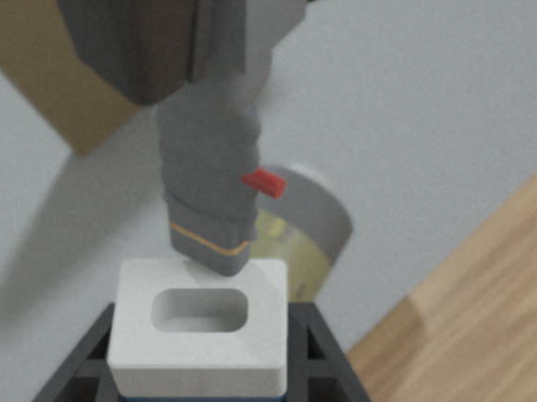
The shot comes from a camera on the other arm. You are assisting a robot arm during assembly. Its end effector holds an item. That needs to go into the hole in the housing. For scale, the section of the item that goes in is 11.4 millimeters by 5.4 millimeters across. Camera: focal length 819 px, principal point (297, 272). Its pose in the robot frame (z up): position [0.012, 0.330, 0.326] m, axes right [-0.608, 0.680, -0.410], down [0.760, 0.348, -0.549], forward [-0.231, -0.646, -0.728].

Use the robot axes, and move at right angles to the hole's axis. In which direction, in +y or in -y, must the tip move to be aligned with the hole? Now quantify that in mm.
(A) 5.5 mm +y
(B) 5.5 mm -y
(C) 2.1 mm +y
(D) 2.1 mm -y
A

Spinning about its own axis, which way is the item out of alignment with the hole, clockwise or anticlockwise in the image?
It's out clockwise.

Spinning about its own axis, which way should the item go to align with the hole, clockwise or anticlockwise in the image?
It should go anticlockwise.

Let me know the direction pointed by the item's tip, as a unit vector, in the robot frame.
[0.33, -0.33, -0.88]

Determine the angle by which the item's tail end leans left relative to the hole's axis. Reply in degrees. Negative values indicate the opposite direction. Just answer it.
-4

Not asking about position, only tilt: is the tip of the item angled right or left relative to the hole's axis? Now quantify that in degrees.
Left, 4°

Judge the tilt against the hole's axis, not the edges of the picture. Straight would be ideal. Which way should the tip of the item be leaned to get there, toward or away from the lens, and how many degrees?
Away from the lens, 3°

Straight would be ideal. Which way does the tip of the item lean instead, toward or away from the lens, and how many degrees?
Toward the lens, 3°

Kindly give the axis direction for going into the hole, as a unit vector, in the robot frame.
[0.24, -0.34, -0.91]

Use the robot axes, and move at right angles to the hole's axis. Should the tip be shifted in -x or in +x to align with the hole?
+x

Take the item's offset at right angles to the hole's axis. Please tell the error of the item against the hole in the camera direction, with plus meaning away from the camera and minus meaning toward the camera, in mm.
+9.0 mm

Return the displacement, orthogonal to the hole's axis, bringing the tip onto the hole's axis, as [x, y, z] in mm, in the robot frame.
[7.6, 5.5, -0.1]
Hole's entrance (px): (200, 310)
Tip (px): (210, 251)
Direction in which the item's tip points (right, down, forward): [-0.06, 0.62, 0.78]
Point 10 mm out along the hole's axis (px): (192, 267)
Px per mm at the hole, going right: 7.5
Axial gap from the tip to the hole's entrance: 0.4 mm
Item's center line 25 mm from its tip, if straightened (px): (190, 124)
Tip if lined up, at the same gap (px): (199, 308)
